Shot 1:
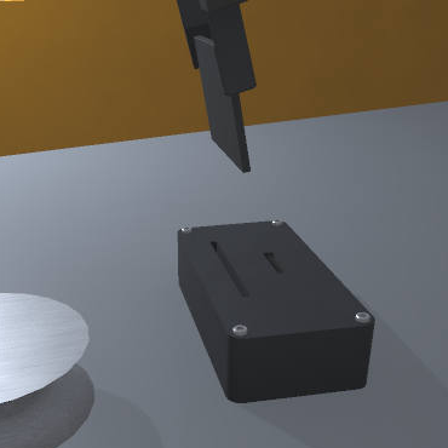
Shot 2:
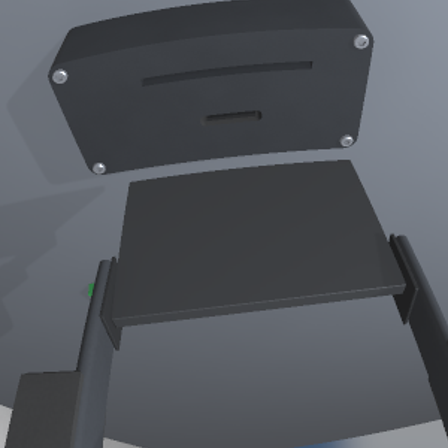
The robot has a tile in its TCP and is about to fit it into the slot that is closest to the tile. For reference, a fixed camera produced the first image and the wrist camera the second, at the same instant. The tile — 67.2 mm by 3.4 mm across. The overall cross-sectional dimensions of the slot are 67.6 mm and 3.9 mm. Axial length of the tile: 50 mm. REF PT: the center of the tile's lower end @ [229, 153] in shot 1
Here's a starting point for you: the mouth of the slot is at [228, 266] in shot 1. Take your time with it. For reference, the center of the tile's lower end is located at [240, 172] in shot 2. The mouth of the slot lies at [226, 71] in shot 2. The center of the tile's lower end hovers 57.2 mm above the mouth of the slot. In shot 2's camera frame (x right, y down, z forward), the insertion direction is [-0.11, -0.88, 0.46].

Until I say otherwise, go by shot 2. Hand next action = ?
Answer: Swing the tile's tail end 10° away from the viewer, pivoting on its leading end. Shift the tile 1.9 mm to the left. Then guide it straight in.
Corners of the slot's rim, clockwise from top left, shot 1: [209, 241], [216, 241], [250, 296], [242, 297]
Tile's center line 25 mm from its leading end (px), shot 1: [220, 100]
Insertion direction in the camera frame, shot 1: [0.02, 0.89, 0.45]
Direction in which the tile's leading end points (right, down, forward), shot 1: [0.20, 0.87, 0.44]
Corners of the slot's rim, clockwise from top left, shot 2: [139, 79], [312, 61], [312, 69], [141, 86]
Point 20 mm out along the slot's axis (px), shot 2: [228, 100]
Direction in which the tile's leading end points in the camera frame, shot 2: [-0.13, -0.79, 0.60]
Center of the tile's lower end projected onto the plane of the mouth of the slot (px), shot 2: [231, 70]
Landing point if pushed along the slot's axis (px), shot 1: [227, 265]
